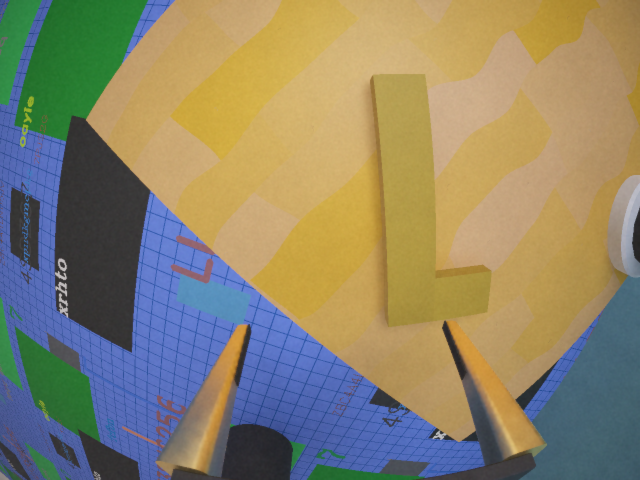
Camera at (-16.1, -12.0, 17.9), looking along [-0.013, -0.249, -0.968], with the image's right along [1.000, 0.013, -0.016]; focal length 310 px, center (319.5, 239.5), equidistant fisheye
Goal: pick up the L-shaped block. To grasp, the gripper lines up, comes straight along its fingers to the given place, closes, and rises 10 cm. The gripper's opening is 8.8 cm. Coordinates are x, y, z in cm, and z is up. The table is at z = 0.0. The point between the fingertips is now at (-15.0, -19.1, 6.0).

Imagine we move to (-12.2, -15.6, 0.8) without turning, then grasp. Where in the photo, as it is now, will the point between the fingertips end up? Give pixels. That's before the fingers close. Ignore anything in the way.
(392, 227)

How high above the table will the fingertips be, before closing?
0.8 cm

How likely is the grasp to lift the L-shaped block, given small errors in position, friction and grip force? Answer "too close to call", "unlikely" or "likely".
likely

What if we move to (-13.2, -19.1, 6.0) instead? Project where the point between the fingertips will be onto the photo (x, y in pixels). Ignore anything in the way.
(387, 328)

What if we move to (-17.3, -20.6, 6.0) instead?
(296, 354)

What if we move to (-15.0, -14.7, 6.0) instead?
(353, 232)

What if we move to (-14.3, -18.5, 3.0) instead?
(357, 289)
